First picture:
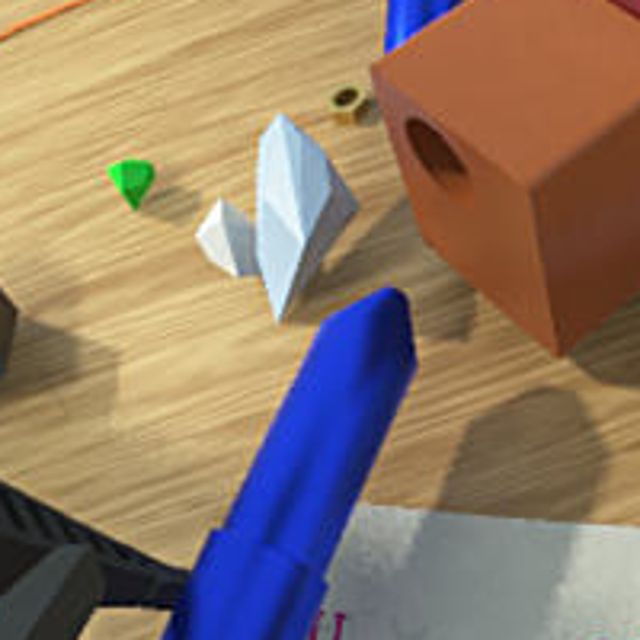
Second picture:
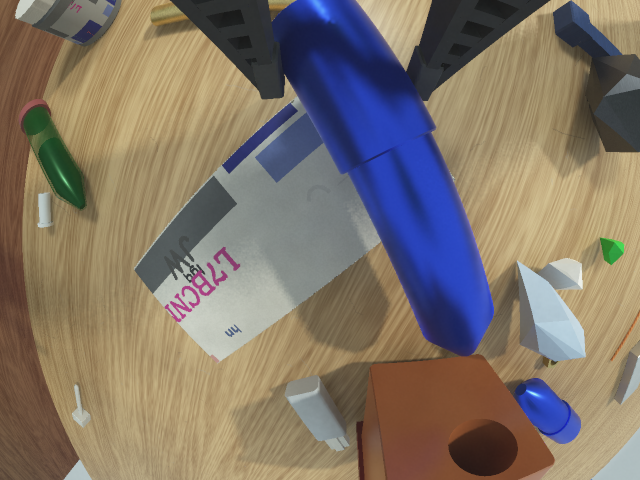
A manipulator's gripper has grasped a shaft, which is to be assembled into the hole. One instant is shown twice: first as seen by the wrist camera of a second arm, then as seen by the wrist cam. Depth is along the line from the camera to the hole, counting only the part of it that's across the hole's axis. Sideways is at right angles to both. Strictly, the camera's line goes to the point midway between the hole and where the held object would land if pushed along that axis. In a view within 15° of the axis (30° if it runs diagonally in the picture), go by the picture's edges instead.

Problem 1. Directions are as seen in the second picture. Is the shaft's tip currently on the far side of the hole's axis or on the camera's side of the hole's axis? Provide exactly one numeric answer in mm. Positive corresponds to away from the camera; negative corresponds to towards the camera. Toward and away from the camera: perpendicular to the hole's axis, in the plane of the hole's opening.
19.8
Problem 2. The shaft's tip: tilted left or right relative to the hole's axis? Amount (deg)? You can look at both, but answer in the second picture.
Right, 20 deg
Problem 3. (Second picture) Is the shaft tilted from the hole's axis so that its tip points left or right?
Right
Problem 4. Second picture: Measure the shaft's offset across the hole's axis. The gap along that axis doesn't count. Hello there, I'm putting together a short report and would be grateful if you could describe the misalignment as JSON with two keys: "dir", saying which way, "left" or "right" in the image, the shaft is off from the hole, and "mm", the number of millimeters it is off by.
{"dir": "left", "mm": 20.0}
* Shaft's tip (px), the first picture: (395, 295)
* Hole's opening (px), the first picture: (439, 162)
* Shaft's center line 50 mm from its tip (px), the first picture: (311, 469)
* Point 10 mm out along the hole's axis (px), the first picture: (407, 186)
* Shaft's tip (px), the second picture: (466, 349)
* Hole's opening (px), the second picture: (484, 445)
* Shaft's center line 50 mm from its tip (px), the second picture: (423, 226)
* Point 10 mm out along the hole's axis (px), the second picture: (494, 427)
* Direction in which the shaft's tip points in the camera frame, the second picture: [0.47, 0.87, 0.17]
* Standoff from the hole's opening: 23.9 mm
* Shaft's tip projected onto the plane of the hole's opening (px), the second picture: (452, 395)
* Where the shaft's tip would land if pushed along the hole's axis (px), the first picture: (466, 238)
